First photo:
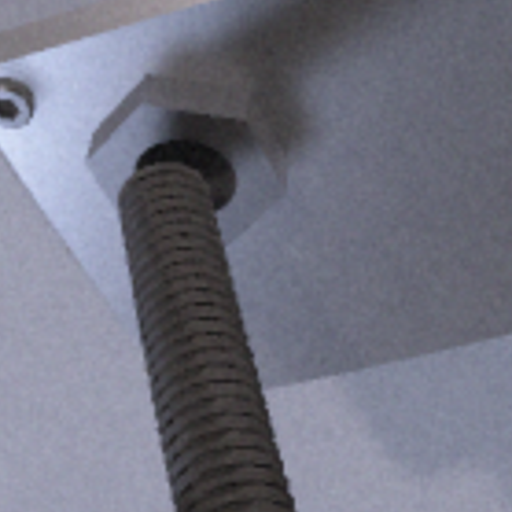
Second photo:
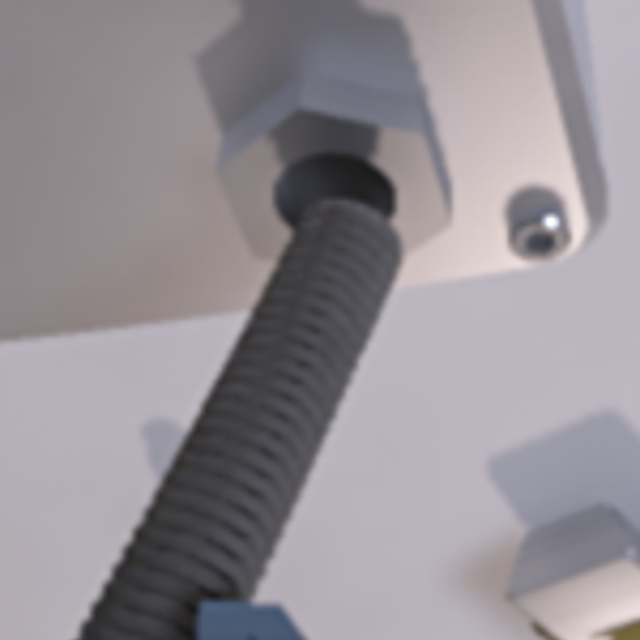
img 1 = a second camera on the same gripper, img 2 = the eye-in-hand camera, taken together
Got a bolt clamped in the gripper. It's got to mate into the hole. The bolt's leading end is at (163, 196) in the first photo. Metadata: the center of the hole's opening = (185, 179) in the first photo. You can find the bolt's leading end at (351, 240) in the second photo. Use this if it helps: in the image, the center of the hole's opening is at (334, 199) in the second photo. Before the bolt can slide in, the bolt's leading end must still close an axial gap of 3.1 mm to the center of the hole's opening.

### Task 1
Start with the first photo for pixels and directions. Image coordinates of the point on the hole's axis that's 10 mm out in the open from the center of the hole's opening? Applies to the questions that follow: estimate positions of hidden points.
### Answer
(172, 264)
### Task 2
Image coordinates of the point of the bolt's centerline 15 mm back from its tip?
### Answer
(192, 331)
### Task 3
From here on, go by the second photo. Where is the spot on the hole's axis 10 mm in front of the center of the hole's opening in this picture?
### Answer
(325, 302)
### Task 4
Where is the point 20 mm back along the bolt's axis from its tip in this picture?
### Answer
(249, 451)
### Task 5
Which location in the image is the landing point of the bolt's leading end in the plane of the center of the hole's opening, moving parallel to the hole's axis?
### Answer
(354, 210)
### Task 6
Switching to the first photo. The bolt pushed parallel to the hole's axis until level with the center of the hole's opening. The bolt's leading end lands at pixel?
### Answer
(167, 171)
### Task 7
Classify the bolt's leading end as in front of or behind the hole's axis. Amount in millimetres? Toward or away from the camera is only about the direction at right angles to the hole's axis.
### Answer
in front, 0.6 mm
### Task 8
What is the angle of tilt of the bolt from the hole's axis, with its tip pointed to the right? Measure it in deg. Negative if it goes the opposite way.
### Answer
-15
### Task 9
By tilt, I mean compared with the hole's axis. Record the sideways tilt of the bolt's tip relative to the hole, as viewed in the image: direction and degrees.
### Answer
Left, 15°
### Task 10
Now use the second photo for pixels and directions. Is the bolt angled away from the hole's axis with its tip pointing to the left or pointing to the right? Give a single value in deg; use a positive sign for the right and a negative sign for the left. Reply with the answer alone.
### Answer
15
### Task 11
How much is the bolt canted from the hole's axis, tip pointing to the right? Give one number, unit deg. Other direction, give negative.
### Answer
15
